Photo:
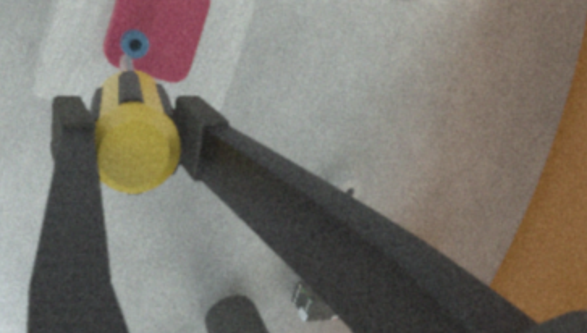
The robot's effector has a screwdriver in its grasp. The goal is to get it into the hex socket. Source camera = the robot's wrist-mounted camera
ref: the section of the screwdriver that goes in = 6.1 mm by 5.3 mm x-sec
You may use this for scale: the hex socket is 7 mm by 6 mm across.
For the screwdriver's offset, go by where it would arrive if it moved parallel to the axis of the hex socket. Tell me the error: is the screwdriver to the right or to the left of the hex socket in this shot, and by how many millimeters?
To the left, 5.6 millimeters
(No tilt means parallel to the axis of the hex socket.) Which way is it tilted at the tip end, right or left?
right
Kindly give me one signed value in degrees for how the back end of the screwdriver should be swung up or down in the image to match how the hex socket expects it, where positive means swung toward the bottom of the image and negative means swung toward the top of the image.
+2°
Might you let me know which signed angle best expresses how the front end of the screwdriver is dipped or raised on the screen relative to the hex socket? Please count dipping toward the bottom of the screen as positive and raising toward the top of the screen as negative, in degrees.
+2°
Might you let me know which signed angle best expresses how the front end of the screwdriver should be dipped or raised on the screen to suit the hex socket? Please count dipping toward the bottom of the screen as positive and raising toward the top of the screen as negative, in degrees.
-2°
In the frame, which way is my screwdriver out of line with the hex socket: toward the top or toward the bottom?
bottom
